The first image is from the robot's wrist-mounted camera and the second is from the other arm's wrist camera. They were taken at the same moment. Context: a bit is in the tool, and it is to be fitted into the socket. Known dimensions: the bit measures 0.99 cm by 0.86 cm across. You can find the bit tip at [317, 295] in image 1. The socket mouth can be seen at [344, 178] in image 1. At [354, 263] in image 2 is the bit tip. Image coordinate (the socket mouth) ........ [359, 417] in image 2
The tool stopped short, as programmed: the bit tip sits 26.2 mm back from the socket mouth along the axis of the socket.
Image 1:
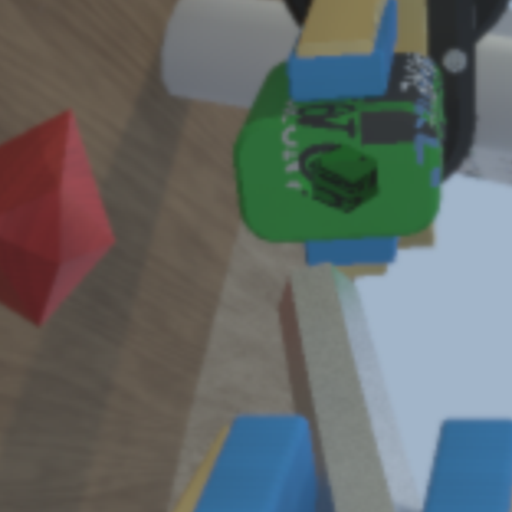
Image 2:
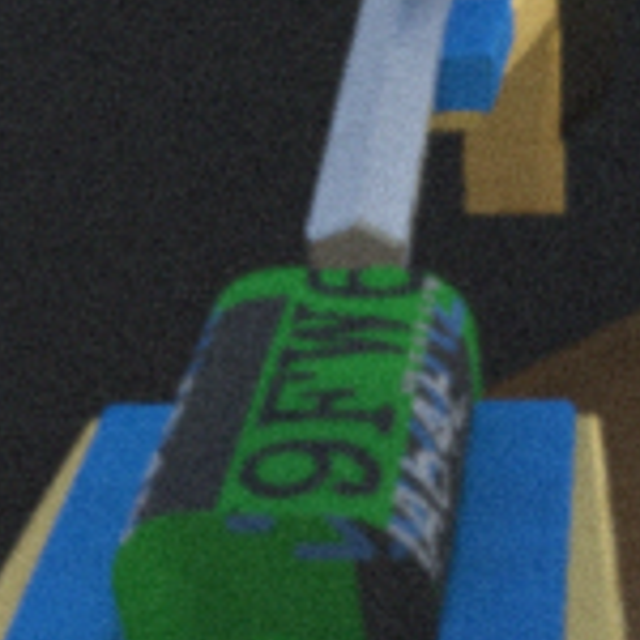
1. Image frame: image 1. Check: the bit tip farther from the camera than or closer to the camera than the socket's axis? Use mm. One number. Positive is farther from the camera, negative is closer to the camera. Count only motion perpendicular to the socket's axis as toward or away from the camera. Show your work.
Image 1: tip at [317, 295], socket at [344, 178]
Image 2: tip at [354, 263], socket at [359, 417]
Let g be the gap along the axis, d the offset away from image 1's camera, and s the offset to the right in image 1
s ≈ -0.1 mm
In image 1 it looks 14.4 mm out along the axis: 0.39 g + 0.92 d = 14.4
In image 2 it looks 13.0 mm out along the axis: 0.58 g - 0.45 d + 0.68 s = 13.0
Solving: g = 26.1 mm, d = 4.6 mm
Final answer: +4.6
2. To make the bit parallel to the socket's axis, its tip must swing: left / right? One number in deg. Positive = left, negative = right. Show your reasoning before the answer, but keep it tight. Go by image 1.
Tip at [317, 295]
30 mm back along its center line: [347, 430]
If it were straight, that would be at [288, 436]
The difference has a component of 56.7 px right
At about 9.9 px/mm, that's 56.7 / 9.9 = 5.7 mm
Its tail end leans asin(5.7 / 30) = 11° that way, so its tip points left
Final answer: -11
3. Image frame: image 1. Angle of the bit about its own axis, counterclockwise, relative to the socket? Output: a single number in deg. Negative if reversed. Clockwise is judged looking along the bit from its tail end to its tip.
-23
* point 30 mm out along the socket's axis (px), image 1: [321, 277]
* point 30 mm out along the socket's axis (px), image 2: [407, 228]
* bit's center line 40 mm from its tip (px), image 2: [403, 23]
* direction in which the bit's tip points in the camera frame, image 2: [0.00, 0.77, -0.64]
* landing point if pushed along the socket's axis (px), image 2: [303, 433]
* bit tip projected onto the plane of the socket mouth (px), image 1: [336, 208]
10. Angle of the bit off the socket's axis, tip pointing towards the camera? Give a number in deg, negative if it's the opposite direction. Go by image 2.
-11
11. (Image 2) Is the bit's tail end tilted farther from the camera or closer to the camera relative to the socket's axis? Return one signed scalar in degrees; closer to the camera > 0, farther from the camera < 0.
+11
